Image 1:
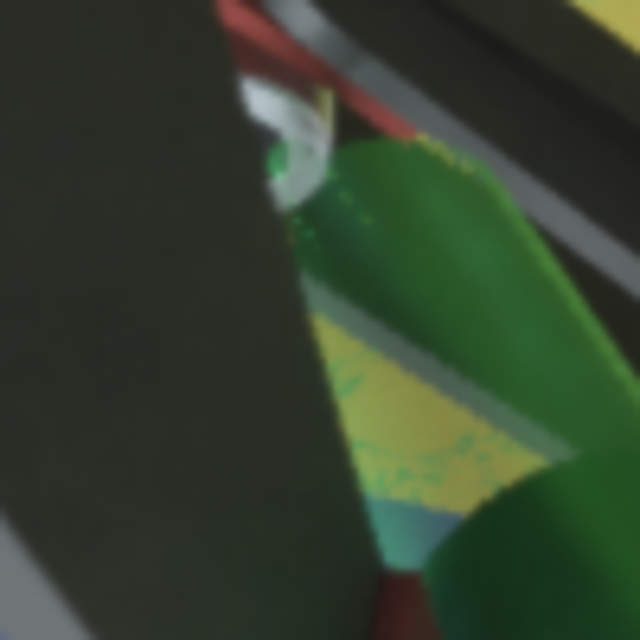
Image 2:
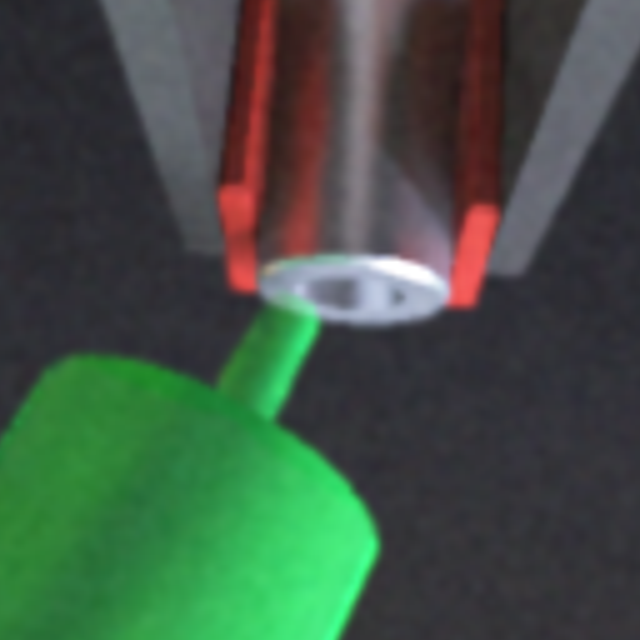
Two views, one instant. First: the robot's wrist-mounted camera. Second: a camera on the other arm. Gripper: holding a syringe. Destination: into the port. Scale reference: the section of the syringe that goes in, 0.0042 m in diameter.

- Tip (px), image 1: (291, 158)
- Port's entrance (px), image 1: (238, 149)
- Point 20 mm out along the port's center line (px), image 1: (232, 372)
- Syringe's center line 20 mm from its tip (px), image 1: (410, 346)
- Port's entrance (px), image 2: (351, 294)
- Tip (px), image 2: (294, 308)
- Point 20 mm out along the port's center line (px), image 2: (327, 598)
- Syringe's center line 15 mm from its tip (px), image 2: (189, 500)
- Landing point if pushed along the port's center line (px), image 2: (297, 281)
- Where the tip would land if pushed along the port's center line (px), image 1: (291, 137)

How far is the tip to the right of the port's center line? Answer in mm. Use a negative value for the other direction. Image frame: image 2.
-3.7

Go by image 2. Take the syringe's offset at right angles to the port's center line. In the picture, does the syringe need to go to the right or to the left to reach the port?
It needs to go to the right.

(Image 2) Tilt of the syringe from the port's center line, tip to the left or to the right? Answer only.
Right

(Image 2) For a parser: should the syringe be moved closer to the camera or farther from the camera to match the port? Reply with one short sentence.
It should be moved farther from the camera.

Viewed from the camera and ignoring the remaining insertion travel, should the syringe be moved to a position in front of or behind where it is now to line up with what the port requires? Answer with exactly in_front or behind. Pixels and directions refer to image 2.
behind

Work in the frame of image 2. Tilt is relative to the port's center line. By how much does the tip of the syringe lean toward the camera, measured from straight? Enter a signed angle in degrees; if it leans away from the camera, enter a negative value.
-15°

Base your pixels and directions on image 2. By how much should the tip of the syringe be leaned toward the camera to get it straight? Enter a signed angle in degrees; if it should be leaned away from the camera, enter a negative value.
15°

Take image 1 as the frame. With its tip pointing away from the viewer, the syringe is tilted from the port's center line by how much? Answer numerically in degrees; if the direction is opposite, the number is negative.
9

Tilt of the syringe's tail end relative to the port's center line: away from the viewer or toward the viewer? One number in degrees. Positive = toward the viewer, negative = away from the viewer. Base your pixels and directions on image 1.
9
